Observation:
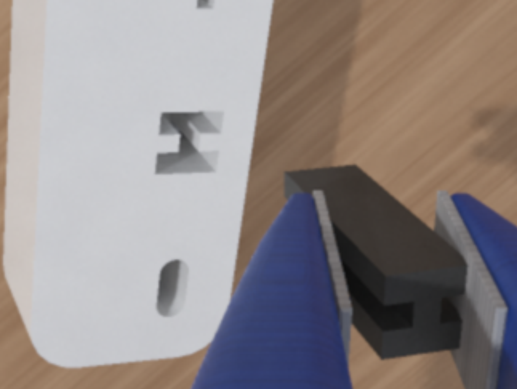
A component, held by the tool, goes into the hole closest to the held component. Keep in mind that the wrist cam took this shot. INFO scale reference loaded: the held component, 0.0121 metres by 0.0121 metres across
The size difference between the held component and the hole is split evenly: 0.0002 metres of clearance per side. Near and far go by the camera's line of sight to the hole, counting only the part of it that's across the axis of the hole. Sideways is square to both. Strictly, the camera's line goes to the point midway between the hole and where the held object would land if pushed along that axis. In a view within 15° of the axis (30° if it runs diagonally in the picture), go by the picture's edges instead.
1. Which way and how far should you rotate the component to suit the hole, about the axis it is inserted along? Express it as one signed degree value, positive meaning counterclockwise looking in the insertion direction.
-6°
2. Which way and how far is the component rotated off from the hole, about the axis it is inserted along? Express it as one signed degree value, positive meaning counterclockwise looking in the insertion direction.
+6°
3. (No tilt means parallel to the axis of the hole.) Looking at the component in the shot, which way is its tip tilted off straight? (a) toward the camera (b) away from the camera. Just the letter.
b
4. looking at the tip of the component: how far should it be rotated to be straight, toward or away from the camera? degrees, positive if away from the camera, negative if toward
-9°
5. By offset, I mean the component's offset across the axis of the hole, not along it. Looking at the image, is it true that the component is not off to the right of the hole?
No
